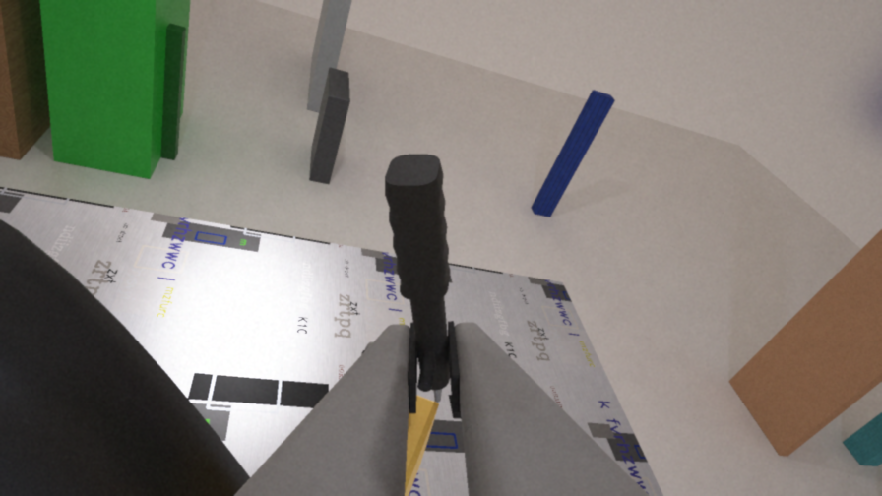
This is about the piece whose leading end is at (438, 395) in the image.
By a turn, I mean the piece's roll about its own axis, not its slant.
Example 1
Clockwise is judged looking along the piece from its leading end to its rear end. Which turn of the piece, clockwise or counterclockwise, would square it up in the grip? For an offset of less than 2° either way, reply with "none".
clockwise
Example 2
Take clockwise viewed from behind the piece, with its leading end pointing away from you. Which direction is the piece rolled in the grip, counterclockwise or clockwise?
clockwise
